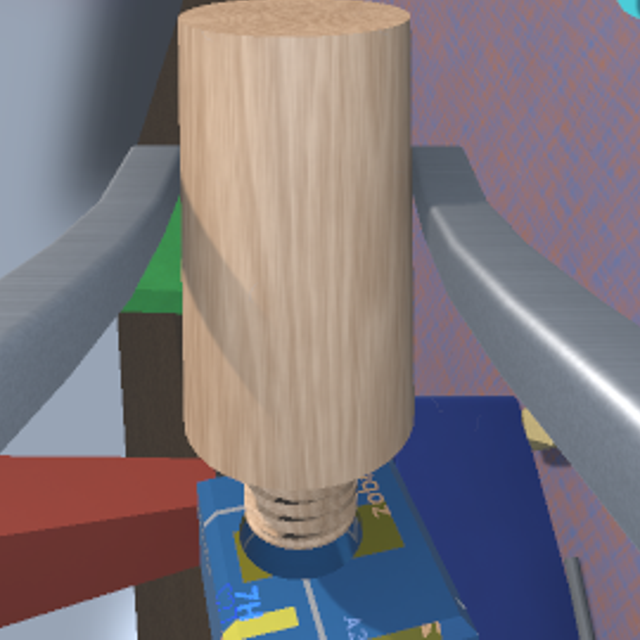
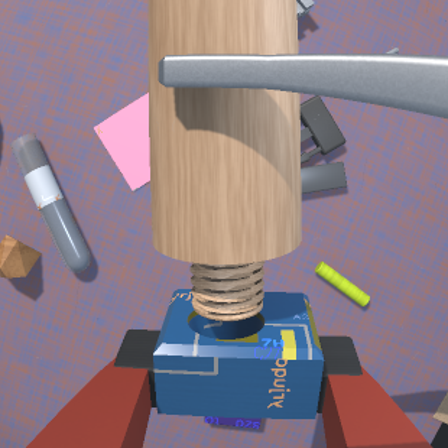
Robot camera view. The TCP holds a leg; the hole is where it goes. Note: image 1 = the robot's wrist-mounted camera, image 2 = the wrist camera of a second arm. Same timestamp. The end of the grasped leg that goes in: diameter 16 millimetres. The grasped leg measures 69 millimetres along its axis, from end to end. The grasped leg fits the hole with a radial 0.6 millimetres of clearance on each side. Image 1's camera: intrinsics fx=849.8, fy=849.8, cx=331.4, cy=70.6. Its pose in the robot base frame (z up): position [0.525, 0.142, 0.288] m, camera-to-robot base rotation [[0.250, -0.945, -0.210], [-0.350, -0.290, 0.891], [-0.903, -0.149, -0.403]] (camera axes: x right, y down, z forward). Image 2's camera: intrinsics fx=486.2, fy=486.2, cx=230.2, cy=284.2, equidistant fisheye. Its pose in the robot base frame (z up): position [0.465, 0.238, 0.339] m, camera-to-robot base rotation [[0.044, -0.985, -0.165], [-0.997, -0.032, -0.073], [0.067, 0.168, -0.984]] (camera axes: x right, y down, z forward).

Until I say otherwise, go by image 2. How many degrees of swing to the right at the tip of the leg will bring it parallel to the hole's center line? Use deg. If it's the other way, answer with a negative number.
-2
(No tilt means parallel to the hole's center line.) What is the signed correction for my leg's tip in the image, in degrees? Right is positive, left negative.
-2°
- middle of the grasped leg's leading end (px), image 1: (301, 508)
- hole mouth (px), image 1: (301, 527)
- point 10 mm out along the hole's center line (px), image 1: (300, 467)
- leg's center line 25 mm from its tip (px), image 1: (298, 345)
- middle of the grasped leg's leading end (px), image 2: (228, 305)
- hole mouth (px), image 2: (226, 320)
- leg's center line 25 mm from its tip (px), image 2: (225, 193)
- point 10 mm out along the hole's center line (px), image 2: (226, 278)
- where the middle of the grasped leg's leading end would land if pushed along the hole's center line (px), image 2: (227, 320)
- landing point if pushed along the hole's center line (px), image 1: (301, 529)
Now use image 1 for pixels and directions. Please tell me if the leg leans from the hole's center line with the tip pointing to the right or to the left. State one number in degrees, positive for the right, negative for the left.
0
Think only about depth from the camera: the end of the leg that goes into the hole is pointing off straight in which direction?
Toward the camera
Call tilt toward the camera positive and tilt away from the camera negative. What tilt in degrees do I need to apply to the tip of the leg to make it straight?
-2°
